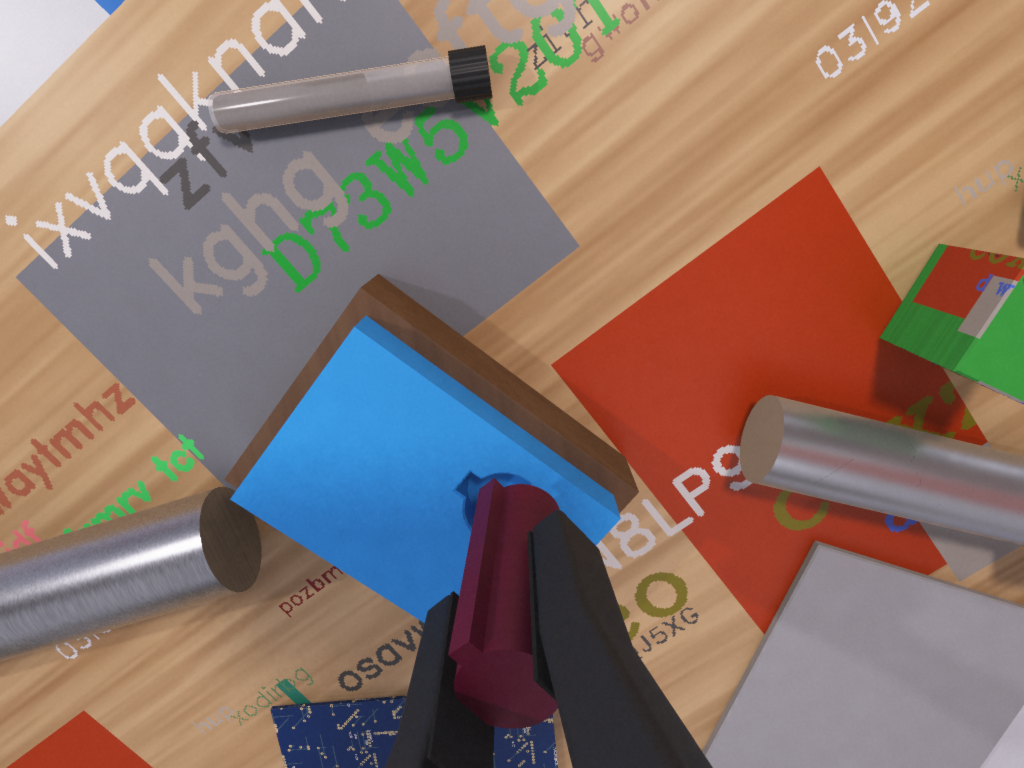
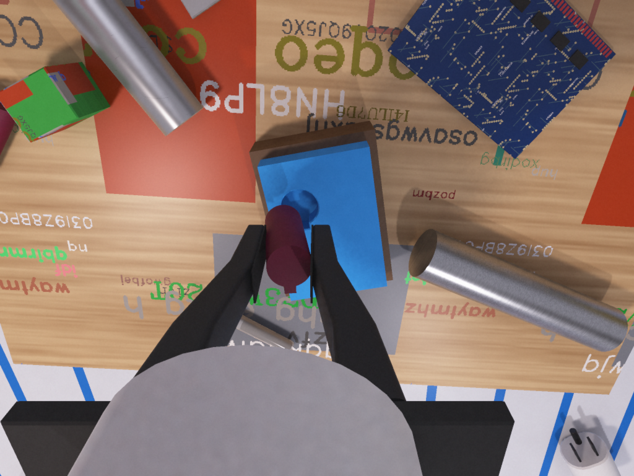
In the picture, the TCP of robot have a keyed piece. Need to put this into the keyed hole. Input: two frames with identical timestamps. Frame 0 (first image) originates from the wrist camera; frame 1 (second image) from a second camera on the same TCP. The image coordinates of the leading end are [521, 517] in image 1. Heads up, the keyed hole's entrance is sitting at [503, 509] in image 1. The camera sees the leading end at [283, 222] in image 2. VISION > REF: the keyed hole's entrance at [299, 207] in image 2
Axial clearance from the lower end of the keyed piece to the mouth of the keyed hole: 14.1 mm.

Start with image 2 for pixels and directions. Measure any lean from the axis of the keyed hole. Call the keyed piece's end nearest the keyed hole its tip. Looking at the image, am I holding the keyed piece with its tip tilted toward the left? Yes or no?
Yes
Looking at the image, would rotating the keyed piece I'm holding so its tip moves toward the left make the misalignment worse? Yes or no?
Yes
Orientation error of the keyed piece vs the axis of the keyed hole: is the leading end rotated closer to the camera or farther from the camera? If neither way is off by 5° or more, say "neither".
neither
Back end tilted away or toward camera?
toward
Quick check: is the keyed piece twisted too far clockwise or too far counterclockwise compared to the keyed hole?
clockwise
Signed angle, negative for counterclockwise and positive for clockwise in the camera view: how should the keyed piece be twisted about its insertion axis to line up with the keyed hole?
-10°
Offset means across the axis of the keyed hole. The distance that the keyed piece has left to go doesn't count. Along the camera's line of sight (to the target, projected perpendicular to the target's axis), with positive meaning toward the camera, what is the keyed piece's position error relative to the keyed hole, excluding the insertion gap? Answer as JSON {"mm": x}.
{"mm": -2.5}
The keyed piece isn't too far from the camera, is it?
Yes, it is.
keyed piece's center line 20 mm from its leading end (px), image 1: [516, 579]
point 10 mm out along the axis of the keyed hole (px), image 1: [502, 531]
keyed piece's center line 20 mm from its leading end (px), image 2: [285, 239]
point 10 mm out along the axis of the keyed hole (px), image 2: [298, 215]
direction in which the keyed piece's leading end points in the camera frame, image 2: [-0.13, -0.39, 0.91]
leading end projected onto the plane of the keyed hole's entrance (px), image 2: [285, 210]
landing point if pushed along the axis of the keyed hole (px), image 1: [521, 487]
